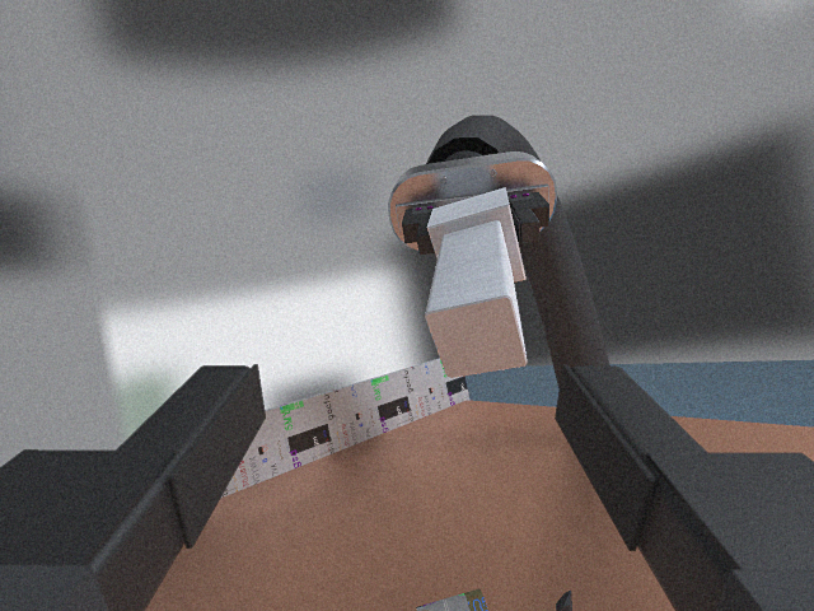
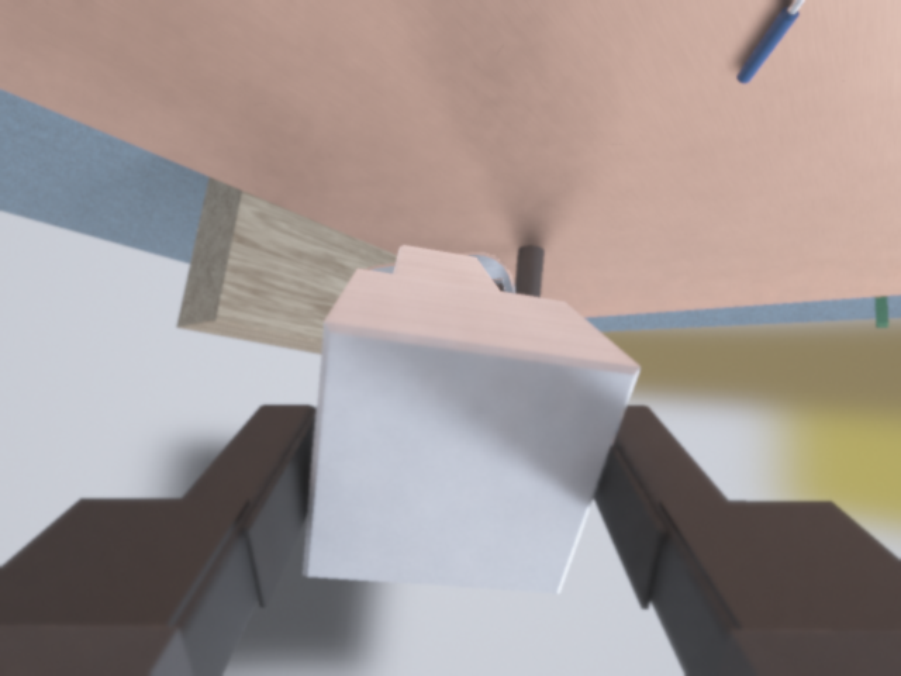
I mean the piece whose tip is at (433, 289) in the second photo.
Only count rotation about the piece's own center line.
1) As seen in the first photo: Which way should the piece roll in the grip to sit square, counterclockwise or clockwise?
Clockwise
